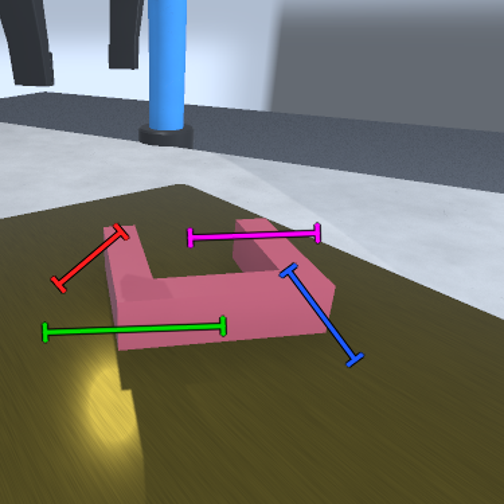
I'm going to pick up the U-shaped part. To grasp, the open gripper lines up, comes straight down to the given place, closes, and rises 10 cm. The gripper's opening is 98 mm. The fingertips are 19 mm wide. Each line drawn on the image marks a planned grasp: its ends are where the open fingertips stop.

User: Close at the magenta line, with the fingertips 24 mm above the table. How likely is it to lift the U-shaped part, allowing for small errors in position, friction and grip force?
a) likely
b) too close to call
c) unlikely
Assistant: a
